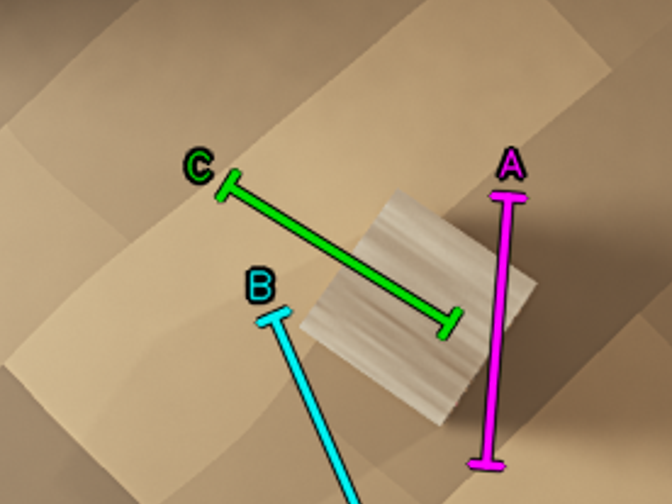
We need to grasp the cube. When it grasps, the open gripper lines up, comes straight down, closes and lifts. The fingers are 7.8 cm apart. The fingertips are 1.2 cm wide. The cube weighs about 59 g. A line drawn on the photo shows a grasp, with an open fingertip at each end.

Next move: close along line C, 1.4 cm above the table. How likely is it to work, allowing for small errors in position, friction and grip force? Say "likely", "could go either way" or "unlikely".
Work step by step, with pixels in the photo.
Open fingertips: [228, 185] and [450, 323]
Way in: a finger hits the cube at [461, 296].
Answer: unlikely
